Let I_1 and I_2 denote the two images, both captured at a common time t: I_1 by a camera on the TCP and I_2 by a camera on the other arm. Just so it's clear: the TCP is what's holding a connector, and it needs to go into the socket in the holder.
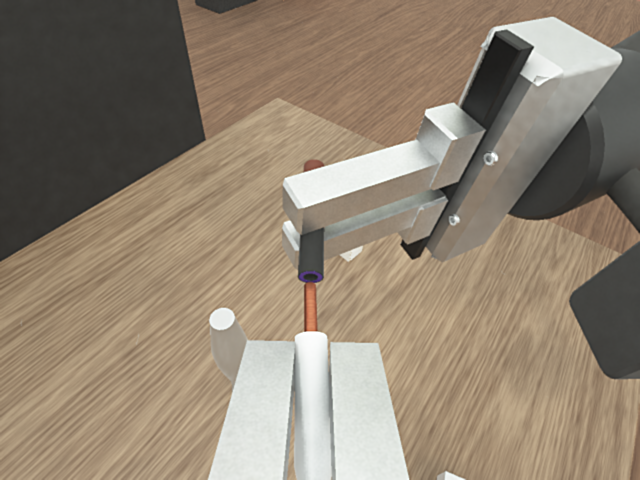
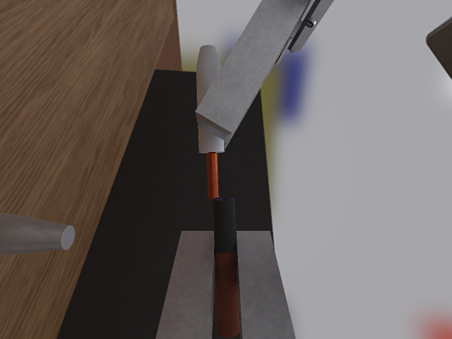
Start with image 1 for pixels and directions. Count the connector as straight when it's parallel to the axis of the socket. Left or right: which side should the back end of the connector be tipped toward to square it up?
Left
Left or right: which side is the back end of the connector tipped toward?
Right
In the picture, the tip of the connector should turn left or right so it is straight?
right
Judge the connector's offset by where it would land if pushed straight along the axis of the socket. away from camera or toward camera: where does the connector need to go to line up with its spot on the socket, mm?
toward camera, 4 mm
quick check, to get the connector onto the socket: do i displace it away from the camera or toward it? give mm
toward the camera, 4 mm
